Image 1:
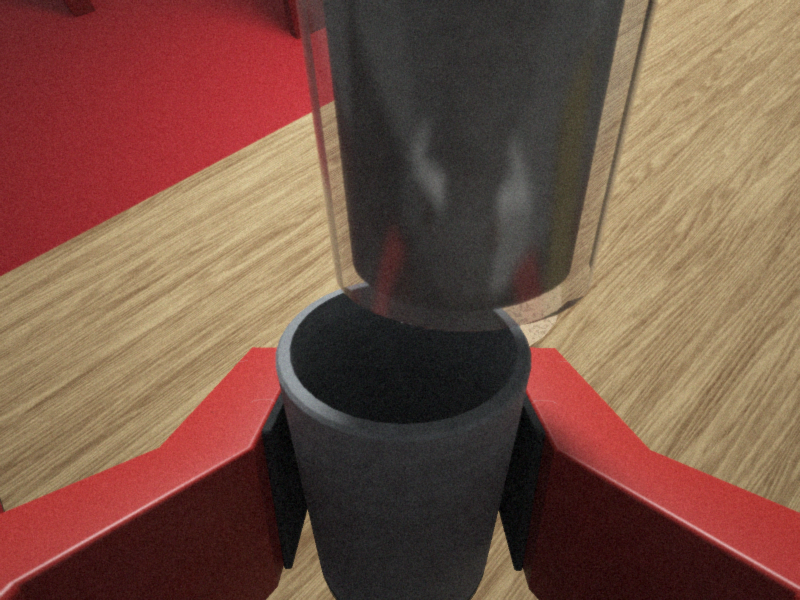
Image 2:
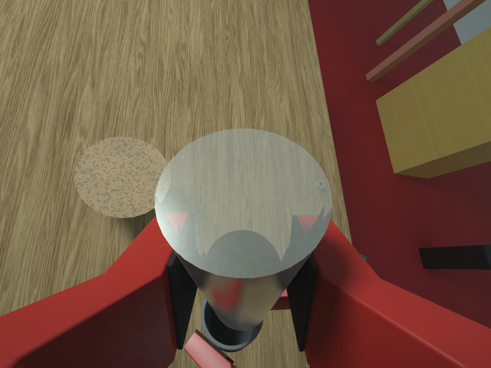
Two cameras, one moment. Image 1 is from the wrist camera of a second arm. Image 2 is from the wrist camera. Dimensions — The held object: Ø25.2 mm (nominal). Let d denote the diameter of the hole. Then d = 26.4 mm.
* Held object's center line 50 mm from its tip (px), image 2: (242, 264)
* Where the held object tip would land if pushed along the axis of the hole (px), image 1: (451, 340)
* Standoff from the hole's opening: 9.4 mm
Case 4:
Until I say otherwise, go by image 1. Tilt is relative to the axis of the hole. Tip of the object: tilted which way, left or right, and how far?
2° to the right
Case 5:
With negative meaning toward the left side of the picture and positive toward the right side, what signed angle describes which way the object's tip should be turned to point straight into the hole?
-2°
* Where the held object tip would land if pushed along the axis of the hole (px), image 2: (240, 301)
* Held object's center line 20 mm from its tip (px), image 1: (465, 37)
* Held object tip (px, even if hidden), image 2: (241, 297)
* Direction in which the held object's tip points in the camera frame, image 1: [0.04, 0.86, 0.51]
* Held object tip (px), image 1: (457, 268)
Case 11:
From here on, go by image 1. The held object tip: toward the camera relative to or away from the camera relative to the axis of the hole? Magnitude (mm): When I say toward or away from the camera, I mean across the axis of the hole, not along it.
Toward, 0.4 mm
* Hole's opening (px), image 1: (403, 335)
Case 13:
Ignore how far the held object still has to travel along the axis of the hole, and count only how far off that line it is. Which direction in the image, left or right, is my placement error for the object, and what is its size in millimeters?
Right, 5.7 mm
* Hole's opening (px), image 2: (232, 311)
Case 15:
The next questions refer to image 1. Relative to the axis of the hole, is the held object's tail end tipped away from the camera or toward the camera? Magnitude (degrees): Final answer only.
Away, 1°
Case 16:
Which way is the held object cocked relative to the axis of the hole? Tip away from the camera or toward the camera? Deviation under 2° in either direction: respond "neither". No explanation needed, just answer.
neither
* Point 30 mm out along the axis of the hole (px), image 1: (403, 29)
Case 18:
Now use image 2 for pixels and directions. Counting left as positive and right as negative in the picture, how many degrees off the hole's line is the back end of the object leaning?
2°
